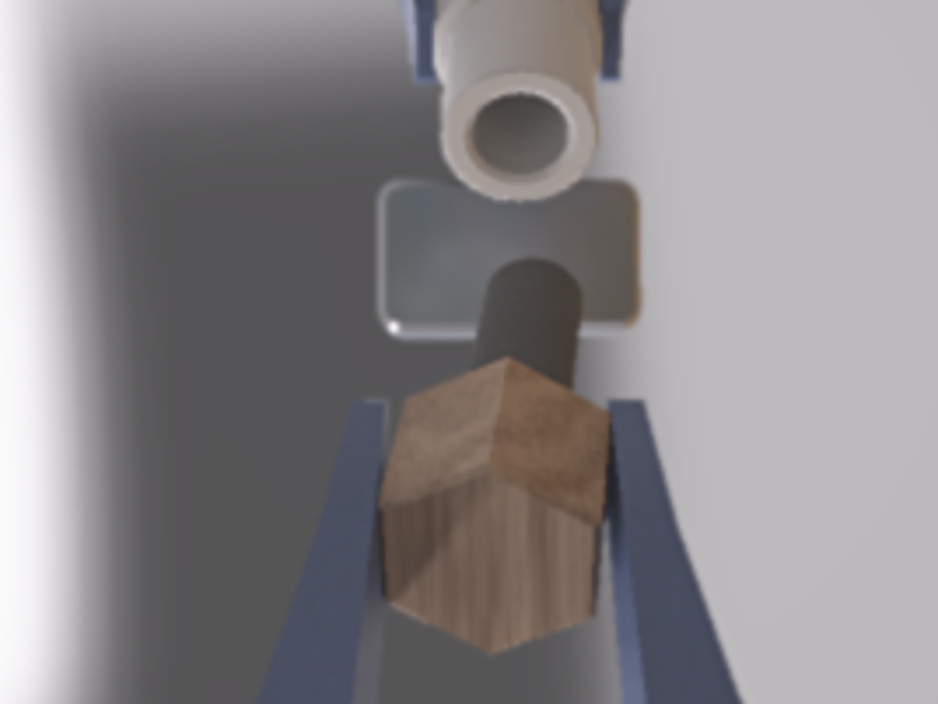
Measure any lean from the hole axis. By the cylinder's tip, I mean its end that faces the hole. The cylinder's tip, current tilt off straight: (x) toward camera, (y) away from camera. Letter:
y
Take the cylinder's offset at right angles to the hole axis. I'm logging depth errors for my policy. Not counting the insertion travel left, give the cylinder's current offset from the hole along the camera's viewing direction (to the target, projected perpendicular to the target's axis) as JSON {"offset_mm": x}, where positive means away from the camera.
{"offset_mm": -1.2}
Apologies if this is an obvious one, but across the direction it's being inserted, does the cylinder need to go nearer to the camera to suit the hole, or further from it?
further
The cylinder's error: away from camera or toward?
Toward the camera.
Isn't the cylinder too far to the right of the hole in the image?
Yes
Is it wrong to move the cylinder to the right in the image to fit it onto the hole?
Yes
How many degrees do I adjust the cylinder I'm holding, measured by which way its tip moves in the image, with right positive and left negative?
-7°
